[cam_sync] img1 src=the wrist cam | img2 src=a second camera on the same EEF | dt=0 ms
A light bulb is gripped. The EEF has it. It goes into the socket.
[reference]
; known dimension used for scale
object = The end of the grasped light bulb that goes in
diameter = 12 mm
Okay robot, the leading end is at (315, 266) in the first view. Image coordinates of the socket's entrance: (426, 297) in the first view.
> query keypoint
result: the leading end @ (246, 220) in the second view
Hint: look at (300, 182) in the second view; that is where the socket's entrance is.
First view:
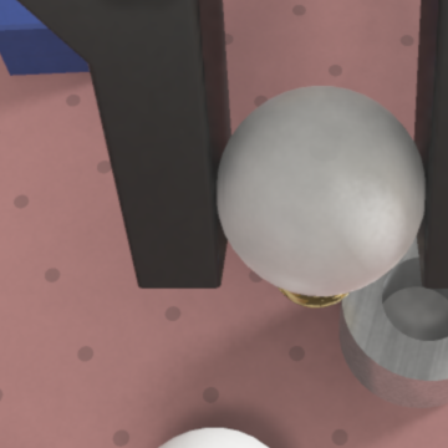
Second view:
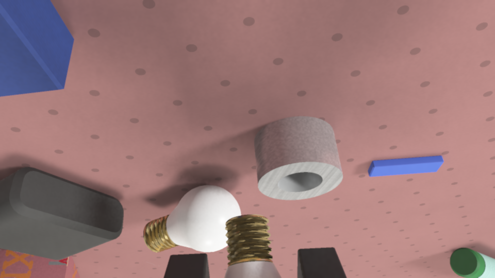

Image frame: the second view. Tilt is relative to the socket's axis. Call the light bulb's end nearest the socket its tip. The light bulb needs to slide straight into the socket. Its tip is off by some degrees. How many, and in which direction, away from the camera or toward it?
4.1 degrees, toward the camera.
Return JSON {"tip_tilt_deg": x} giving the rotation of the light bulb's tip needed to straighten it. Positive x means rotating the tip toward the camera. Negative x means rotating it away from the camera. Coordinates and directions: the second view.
{"tip_tilt_deg": -4.1}
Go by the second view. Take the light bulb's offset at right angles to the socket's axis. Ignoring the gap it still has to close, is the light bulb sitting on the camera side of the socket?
Yes
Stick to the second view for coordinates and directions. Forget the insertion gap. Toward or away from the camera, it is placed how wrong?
Too much toward the camera
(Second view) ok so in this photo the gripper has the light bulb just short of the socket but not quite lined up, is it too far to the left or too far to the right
too far to the left
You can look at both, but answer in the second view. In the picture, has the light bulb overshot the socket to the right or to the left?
It has overshot to the left.
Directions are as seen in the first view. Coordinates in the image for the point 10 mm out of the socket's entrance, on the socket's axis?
(434, 271)
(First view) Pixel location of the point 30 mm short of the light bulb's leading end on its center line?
(322, 175)
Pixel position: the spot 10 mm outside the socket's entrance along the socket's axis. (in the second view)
(305, 216)
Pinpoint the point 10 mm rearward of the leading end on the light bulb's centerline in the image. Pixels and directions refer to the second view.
(250, 258)
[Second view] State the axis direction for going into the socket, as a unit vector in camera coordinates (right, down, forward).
[-0.07, -0.85, 0.53]
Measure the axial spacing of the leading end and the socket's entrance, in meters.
0.0103 m
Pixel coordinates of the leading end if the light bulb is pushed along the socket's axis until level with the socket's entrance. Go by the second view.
(244, 185)
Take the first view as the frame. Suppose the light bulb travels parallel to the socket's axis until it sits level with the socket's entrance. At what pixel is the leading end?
(314, 294)
